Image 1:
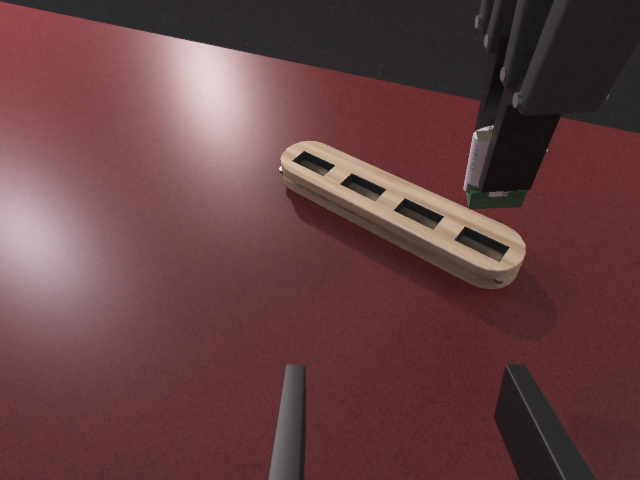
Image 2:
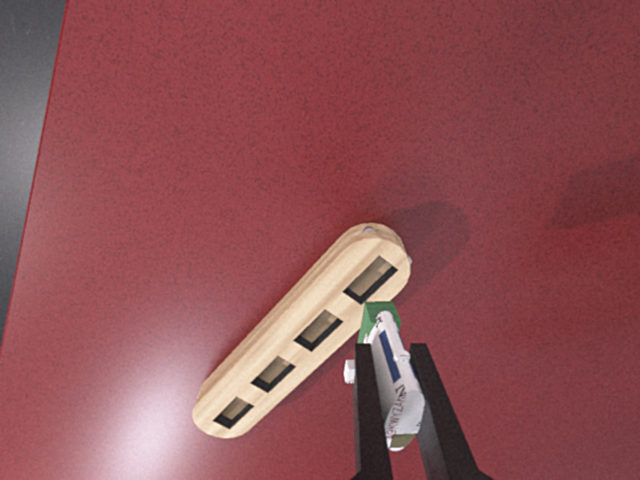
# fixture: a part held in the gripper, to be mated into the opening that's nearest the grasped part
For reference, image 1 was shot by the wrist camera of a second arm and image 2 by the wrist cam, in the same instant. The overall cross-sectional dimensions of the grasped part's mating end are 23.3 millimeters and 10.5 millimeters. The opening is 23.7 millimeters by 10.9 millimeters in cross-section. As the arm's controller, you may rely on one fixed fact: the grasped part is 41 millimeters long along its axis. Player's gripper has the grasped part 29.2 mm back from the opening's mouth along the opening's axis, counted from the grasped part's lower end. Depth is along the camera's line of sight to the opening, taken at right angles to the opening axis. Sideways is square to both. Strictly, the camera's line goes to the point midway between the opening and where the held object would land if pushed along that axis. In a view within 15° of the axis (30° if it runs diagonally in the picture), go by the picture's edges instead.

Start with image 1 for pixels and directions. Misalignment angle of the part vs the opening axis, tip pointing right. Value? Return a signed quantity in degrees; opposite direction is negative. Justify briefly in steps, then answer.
Tip at (492, 199)
10 mm back along its center line: (496, 185)
If it were straight, that would be at (497, 183)
The difference has a component of 0.5 px left
At about 2.36 px/mm, that's 0.5 / 2.36 = 0.2 mm
Its tail end leans asin(0.2 / 10) = 1° that way, so its tip points right
So: 1

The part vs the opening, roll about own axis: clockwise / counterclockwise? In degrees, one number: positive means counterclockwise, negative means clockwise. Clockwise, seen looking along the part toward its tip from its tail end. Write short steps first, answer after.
Across its tip, its midline runs from (467, 200) to (517, 198)
Matched to the opening, that would run from (470, 190) to (515, 209)
So it's rolled about 35° counterclockwise
So: 35

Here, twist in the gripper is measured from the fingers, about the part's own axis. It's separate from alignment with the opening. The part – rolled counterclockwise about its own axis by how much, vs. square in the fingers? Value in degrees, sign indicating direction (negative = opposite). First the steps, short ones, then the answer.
Across its tip, its midline runs from (467, 200) to (517, 198)
Square in the fingers, that would run from (468, 202) to (517, 197)
So it's rolled about 4° clockwise
So: -4

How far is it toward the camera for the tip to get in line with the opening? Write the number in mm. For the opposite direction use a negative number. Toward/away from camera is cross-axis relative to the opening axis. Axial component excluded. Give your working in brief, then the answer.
Image 1: tip at (492, 199), opening at (481, 243)
Image 2: tip at (373, 323), opening at (369, 281)
Let g be the gap along the axis, d the offset away from image 1's camera, and s the offset to the right in image 1
s ≈ -1.1 mm
In image 1 it looks 20.8 mm out along the axis: 0.67 g + 0.74 d = 20.8
In image 2 it looks 16.1 mm out along the axis: 0.55 g - 0.51 d - 0.66 s = 16.1
Solving: g = 29.4 mm, d = 1.5 mm
So: 1.5

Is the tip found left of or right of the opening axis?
left

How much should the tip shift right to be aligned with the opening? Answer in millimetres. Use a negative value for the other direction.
1.1

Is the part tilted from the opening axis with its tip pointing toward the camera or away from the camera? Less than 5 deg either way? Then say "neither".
away

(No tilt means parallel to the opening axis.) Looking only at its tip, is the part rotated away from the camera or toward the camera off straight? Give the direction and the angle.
Away from the camera, 7°
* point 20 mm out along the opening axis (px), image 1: (490, 216)
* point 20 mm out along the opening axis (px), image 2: (375, 308)
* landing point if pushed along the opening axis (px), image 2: (365, 281)
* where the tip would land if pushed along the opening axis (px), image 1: (480, 240)
